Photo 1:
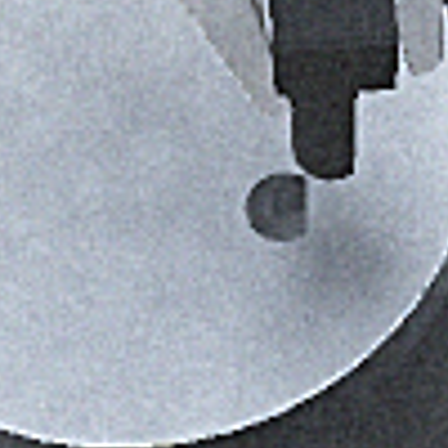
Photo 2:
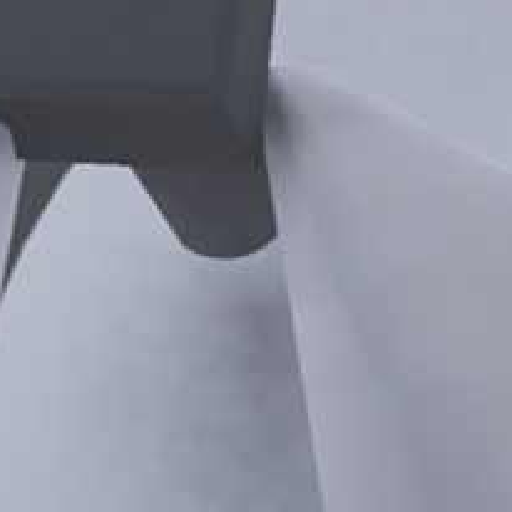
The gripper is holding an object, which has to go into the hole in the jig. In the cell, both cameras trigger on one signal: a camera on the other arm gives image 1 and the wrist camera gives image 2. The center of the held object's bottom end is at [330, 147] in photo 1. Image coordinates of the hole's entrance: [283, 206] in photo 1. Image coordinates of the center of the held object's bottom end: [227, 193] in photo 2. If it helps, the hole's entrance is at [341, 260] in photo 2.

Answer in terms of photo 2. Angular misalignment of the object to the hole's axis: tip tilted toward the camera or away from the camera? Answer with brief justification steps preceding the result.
If it were straight, the object would be seen about 19° from end-on
It's seen about 21° from end-on
Its back end leans 21 - 19 = 2° away from the camera, so its tip points toward the camera
Answer: Toward

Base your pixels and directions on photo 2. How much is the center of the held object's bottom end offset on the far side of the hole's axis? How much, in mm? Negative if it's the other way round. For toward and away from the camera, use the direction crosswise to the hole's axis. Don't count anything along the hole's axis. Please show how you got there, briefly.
Photo 2: tip at [227, 193], hole at [341, 260]
Photo 1: tip at [330, 147], hole at [283, 206]
Let g be the gap along the axis, d the offset away from photo 2's camera, and s the offset to the right in photo 2
s ≈ -8.2 mm
In photo 2 it looks 6.7 mm out along the axis: 0.27 g + 0.96 d + 0.1 s = 6.7
In photo 1 it looks 7.4 mm out along the axis: 0.45 g - 0.87 d - 0.2 s = 7.4
Solving: g = 18.1 mm, d = 2.7 mm
Answer: +2.7

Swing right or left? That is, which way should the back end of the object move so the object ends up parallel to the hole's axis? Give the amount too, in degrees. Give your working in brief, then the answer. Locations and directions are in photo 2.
Tip at [227, 193]
30 mm back along its center line: [151, 51]
If it were straight, that would be at [179, 54]
The difference has a component of 26.6 px left
At about 14.98 px/mm, that's 26.6 / 14.98 = 1.8 mm
Its back end leans asin(1.8 / 30) = 3° that way, so its tip points right
Answer: Right, 3°

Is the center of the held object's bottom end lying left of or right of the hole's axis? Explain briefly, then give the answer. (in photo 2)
Tip at [227, 193], hole at [341, 260]
Gap along the axis ≈ 18.1 mm
Pushed straight in, it lands at [248, 252]
Its miss has a component of 87.9 px left
Scale that way ≈ 10.73 px/mm
Offset = 87.9 / 10.73 = 8.2 mm
Answer: Left

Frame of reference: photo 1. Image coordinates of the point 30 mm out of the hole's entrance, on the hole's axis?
[265, 114]

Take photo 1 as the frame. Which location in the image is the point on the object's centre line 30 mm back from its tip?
[331, 41]

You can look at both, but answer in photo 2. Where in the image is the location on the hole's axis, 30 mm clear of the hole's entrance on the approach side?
[324, 153]

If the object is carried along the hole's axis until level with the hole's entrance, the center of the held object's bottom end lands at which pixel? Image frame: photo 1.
[337, 201]

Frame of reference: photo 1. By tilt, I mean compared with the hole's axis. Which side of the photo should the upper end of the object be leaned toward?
The left.
